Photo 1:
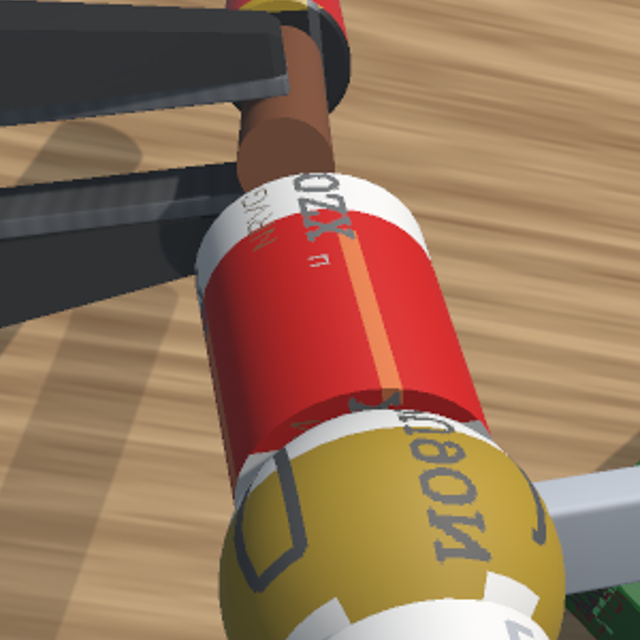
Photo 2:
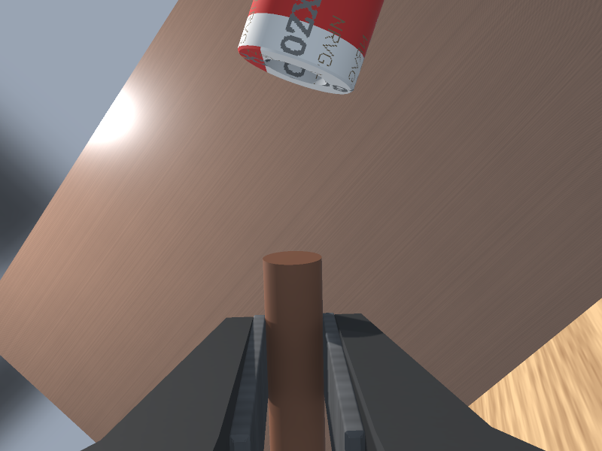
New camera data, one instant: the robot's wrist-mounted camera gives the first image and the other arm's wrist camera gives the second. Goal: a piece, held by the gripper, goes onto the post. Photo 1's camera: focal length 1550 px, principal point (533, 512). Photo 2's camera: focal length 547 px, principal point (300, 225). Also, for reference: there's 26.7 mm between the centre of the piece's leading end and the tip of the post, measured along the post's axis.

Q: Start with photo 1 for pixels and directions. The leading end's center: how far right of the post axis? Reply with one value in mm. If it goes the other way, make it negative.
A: +1.8
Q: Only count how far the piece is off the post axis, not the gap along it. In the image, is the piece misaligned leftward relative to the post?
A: No
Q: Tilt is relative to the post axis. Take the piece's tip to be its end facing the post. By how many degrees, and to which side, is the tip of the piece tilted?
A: 7° to the left
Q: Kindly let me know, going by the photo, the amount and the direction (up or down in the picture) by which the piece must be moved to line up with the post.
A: Up, 1.1 mm
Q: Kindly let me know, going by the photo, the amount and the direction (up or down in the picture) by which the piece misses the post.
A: Down, 1.1 mm
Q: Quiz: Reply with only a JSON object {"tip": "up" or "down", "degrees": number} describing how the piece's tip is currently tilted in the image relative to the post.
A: {"tip": "up", "degrees": 20}
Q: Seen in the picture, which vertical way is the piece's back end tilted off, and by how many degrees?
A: Down, 20°
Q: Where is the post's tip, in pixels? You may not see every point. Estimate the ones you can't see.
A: (285, 166)
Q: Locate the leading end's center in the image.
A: (311, 268)
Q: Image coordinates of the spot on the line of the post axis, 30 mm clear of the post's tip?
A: (287, 270)
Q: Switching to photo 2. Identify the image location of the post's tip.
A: (292, 257)
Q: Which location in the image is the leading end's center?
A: (295, 72)
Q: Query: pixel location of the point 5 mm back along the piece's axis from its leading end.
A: (306, 38)
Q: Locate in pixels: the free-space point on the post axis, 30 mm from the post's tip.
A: (286, 46)
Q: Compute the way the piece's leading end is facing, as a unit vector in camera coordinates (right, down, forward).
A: [-0.32, 0.94, 0.07]
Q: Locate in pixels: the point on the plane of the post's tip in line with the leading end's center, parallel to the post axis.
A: (300, 254)
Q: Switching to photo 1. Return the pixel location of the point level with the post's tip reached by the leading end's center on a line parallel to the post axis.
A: (306, 177)
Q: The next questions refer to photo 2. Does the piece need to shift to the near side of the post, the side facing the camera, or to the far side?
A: near
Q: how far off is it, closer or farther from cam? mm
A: farther, 1.7 mm
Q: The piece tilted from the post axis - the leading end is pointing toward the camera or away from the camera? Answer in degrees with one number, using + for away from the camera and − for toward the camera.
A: -6
